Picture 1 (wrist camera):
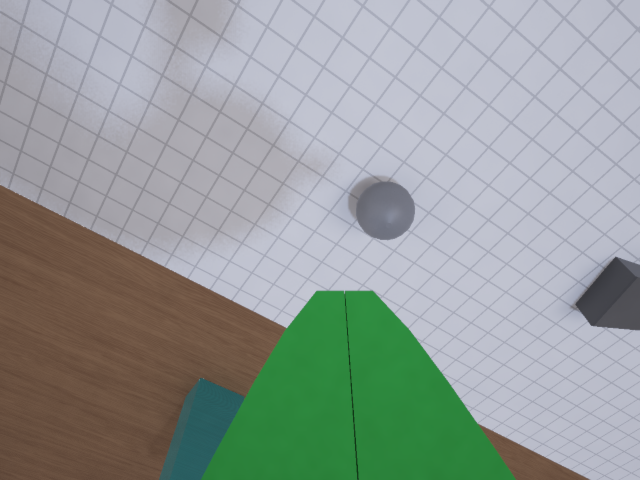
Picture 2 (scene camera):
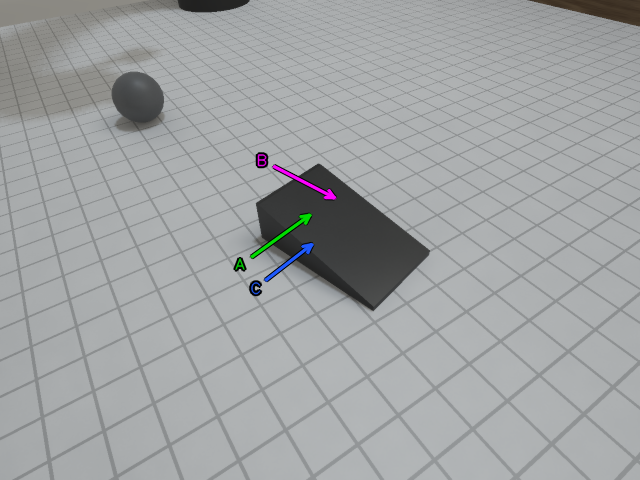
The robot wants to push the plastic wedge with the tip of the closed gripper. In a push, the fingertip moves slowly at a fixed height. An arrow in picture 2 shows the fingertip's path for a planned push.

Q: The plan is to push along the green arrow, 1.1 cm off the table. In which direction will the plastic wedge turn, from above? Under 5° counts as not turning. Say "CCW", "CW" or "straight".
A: CW
